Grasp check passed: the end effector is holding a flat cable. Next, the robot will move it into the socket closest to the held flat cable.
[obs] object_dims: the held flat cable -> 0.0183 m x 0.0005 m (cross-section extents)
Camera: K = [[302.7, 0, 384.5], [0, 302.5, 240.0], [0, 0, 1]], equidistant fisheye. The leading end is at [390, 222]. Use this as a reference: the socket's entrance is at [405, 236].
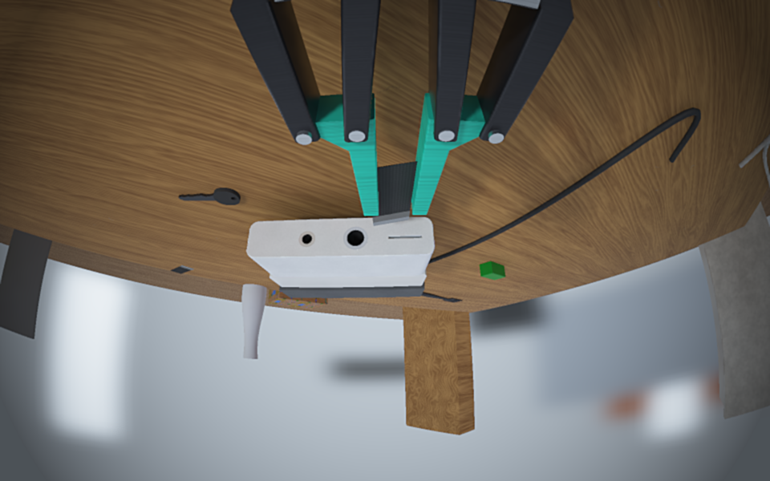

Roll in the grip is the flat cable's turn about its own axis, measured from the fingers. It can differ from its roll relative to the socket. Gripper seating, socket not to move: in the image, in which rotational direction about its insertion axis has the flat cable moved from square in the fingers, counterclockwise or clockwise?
Counterclockwise

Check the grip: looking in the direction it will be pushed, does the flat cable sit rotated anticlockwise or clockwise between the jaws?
It sits rotated anticlockwise between the jaws.
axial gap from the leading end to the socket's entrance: 18.7 mm

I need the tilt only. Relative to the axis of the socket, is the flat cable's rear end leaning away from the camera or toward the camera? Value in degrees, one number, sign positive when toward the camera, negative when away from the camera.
0.0

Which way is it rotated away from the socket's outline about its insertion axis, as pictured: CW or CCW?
CCW

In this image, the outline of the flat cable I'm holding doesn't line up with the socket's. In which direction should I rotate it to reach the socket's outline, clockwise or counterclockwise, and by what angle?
Clockwise, 9.9°.
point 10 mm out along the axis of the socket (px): [406, 229]
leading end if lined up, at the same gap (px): [407, 222]
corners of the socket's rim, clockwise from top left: [388, 236], [422, 235], [422, 237], [388, 238]
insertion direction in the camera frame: [0.00, 0.38, 0.93]
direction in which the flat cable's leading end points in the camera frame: [0.00, 0.38, 0.93]
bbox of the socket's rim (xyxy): [388, 235, 422, 238]
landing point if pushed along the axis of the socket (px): [390, 236]
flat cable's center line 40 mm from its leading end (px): [392, 178]
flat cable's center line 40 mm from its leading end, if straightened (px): [392, 178]
